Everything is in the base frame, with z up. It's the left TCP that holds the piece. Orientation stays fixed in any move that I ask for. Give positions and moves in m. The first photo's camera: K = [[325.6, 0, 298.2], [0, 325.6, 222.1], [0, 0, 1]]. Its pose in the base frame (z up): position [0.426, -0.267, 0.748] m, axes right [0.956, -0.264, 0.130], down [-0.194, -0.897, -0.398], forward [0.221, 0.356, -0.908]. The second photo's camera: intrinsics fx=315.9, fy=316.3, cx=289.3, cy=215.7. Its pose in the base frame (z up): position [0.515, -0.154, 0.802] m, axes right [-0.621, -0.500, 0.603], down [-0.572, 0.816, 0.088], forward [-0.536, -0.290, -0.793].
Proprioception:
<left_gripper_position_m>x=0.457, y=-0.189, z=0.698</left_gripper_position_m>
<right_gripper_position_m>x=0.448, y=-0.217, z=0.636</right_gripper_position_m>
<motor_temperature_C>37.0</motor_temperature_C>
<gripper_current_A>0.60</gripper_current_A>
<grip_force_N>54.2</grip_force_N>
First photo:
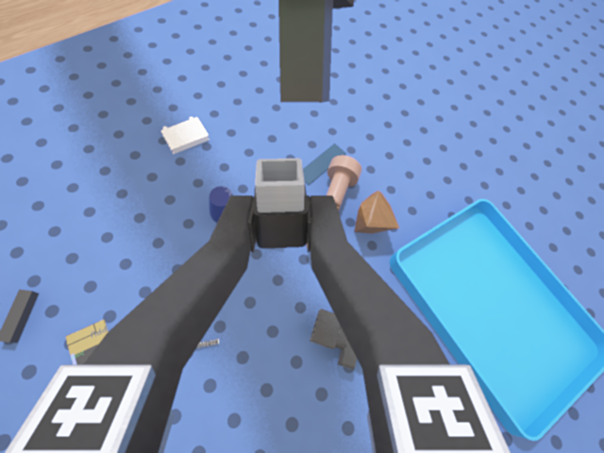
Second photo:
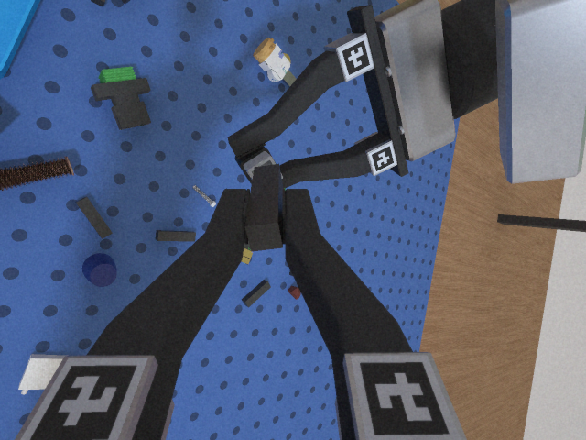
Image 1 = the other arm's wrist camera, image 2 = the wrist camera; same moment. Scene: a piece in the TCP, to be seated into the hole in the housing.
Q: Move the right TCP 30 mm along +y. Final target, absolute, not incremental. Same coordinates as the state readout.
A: x=0.448, y=-0.187, z=0.636

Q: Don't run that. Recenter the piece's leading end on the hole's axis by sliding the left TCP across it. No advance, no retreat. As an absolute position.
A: x=0.449, y=-0.188, z=0.698
